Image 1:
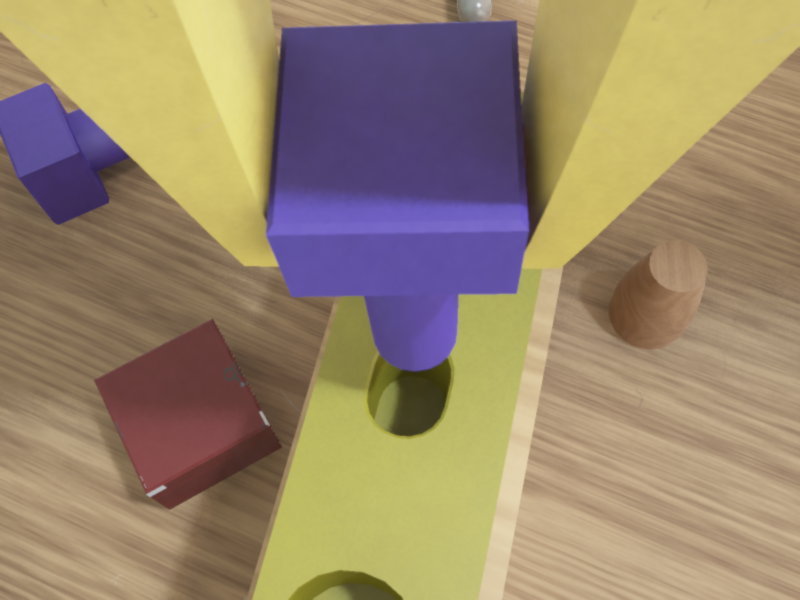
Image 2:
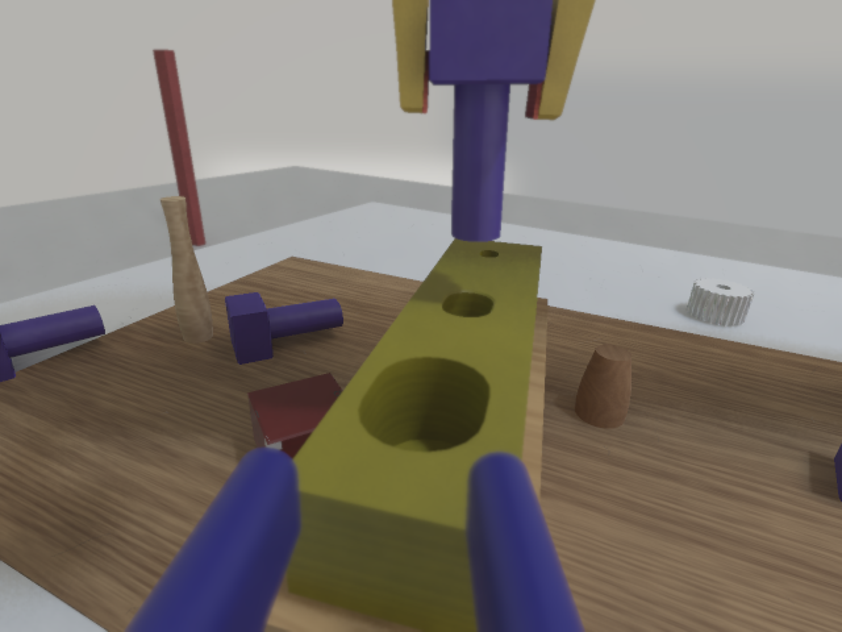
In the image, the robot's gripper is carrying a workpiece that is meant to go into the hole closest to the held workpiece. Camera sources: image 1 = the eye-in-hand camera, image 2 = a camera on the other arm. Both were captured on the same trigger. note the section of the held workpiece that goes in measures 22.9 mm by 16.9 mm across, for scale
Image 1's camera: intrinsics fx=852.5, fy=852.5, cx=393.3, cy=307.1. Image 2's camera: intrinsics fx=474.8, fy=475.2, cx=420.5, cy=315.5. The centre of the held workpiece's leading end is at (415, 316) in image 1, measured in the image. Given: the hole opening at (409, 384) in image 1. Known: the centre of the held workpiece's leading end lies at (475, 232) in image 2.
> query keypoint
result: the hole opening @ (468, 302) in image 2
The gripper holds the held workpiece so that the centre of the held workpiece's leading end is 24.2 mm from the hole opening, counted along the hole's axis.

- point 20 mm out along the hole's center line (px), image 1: (409, 354)
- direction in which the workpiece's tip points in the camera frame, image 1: [0.06, 0.39, 0.92]
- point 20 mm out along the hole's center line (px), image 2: (472, 249)
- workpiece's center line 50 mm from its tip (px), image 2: (482, 72)
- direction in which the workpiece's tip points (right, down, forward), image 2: [0.01, 0.90, 0.43]
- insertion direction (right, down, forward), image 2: [-0.03, 0.91, 0.42]
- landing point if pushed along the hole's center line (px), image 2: (470, 296)
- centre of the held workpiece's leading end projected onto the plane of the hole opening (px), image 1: (414, 357)
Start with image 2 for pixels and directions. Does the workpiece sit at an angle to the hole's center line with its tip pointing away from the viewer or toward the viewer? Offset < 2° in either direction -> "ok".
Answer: ok
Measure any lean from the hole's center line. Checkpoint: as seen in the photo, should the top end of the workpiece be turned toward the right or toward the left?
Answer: right
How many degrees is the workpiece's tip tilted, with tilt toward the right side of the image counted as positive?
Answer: 2°
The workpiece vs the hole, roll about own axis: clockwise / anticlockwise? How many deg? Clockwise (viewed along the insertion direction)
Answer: anticlockwise, 13°
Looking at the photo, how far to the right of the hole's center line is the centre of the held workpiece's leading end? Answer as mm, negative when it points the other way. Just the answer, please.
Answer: +1
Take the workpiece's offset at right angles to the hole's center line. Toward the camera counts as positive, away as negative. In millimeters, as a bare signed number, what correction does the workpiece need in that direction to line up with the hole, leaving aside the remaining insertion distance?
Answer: 7
